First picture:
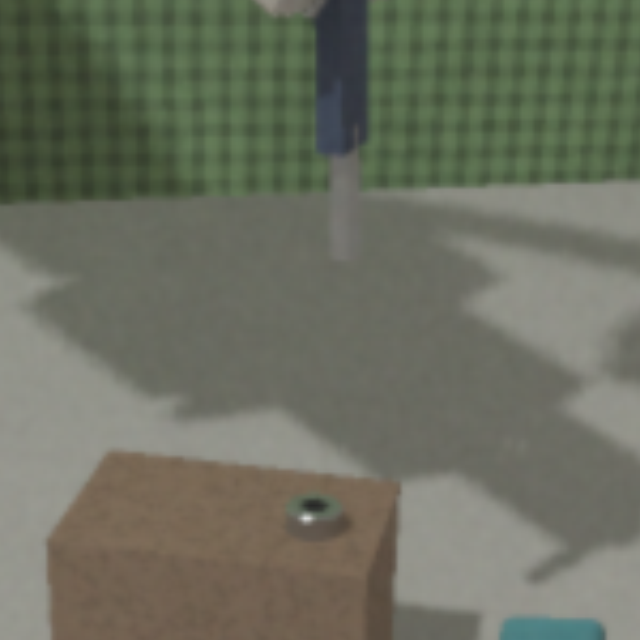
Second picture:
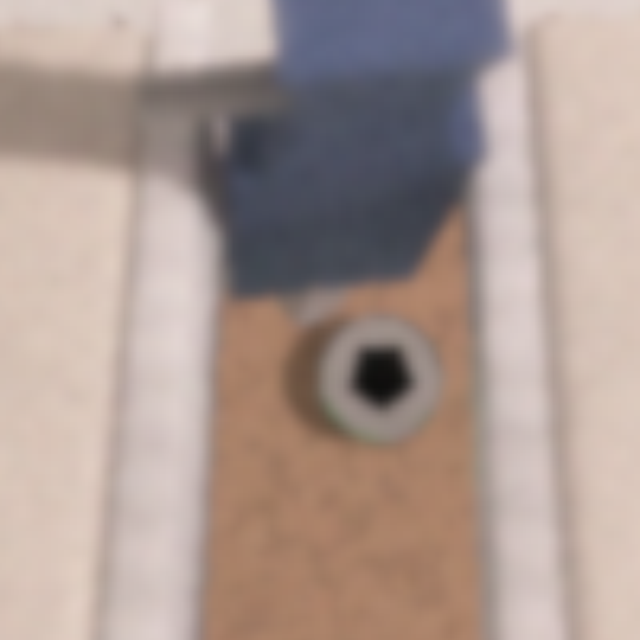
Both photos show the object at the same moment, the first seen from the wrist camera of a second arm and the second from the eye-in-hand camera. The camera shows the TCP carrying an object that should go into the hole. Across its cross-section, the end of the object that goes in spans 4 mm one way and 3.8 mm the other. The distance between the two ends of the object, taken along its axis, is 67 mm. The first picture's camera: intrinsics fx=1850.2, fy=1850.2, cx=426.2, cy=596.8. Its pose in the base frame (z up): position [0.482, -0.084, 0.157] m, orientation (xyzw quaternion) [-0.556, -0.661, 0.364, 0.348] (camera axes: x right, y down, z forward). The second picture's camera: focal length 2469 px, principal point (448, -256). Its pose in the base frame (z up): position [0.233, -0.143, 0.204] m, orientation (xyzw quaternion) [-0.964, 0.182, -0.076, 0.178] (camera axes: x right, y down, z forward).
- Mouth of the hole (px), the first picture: (314, 505)
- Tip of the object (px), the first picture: (344, 256)
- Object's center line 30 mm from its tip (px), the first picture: (342, 30)
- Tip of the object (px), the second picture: (306, 289)
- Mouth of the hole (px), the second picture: (381, 376)
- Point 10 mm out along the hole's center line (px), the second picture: (390, 355)
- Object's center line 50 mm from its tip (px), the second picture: (357, 115)
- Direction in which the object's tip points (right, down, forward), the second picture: [-0.09, 0.33, 0.94]
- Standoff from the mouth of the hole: 35.2 mm
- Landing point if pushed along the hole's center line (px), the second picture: (290, 377)
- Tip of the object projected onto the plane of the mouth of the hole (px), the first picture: (336, 489)
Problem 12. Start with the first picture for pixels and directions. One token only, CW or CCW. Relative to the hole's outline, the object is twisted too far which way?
CW
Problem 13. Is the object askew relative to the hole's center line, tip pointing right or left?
Right
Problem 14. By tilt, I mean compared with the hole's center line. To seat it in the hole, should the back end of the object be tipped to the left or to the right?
right
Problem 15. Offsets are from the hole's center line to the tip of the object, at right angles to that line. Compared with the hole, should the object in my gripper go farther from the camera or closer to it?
It should go closer to the camera.
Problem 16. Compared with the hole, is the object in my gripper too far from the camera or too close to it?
It's too far from the camera.
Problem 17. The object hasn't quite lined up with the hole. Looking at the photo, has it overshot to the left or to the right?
It has overshot to the right.
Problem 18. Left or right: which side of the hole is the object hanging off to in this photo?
right
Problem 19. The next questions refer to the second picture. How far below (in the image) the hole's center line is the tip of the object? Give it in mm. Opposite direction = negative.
+0.2
